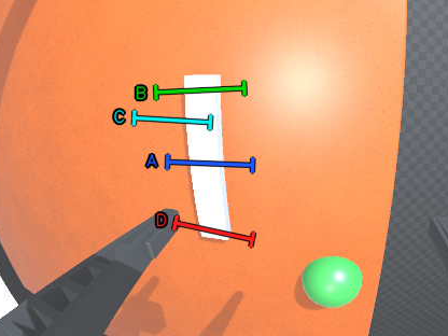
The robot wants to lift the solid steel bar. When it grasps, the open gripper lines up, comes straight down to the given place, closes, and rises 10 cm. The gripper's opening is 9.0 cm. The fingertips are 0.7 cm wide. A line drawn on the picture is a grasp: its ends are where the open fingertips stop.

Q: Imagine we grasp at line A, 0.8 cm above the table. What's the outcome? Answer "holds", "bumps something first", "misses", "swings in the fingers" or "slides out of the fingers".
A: holds
